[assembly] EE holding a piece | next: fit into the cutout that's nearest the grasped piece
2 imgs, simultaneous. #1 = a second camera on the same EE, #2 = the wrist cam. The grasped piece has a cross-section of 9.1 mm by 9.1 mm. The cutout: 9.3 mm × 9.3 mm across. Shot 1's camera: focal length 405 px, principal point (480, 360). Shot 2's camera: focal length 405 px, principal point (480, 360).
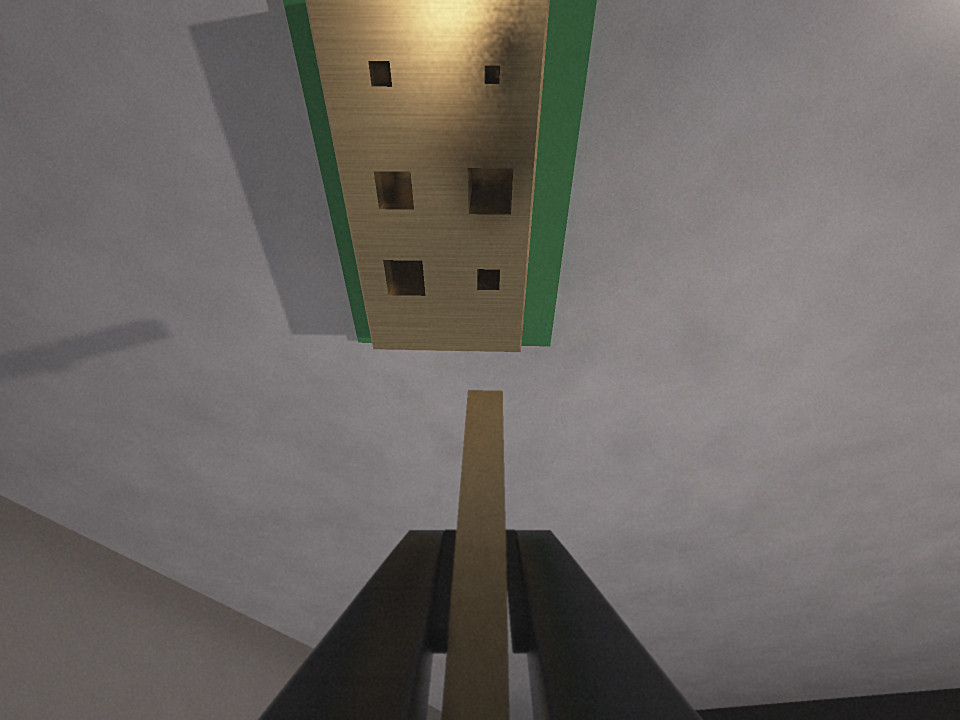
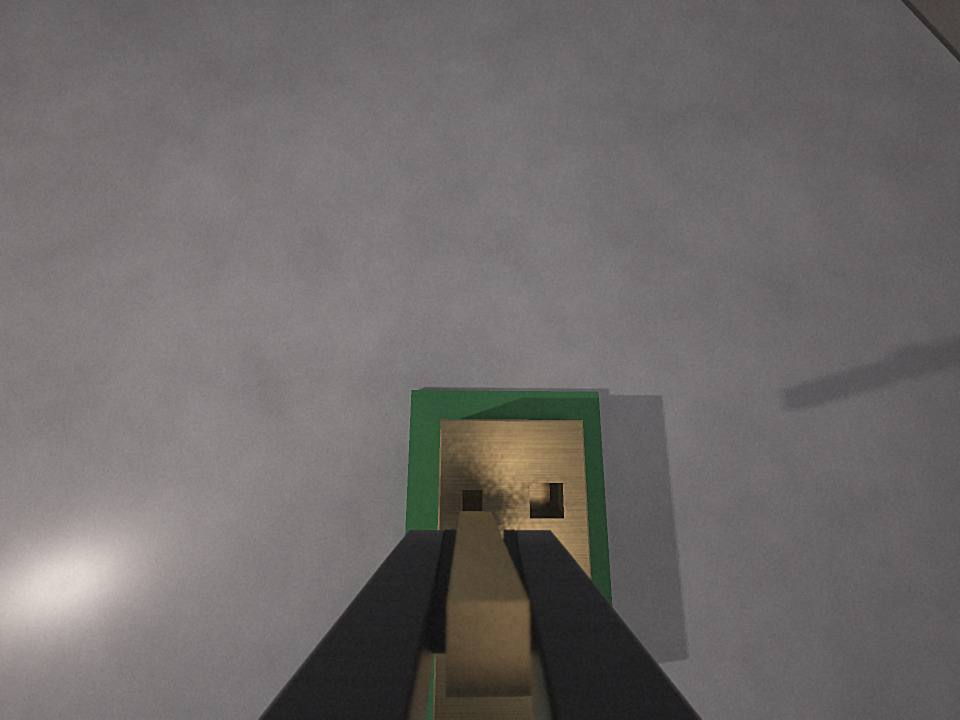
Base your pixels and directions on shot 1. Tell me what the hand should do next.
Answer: It's lined up and straight, so push it straight in.
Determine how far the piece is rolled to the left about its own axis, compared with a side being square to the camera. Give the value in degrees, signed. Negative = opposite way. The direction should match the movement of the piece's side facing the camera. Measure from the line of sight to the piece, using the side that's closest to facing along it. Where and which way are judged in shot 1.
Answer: 0.6
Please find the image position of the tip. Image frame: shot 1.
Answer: (485, 402)
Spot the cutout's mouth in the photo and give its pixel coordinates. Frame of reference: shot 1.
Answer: (488, 279)
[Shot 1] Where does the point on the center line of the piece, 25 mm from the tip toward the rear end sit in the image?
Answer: (482, 482)
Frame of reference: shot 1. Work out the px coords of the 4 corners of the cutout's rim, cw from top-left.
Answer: (477, 269), (500, 269), (499, 290), (477, 289)
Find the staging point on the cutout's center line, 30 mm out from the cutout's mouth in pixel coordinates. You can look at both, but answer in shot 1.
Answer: (487, 318)
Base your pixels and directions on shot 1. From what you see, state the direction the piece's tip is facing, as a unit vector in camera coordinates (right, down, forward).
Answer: [0.03, -0.61, 0.79]
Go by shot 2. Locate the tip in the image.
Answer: (475, 528)
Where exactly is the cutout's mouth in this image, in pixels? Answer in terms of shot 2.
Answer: (472, 500)
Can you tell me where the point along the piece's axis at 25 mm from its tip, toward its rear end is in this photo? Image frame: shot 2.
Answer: (477, 547)
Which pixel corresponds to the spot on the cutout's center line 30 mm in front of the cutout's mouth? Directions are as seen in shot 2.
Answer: (473, 508)
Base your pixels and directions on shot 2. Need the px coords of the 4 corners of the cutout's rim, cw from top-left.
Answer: (462, 490), (482, 490), (482, 511), (462, 511)
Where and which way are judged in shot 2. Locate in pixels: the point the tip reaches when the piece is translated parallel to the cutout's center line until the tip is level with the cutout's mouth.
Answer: (472, 500)
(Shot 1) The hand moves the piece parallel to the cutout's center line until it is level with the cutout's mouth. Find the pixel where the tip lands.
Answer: (488, 279)
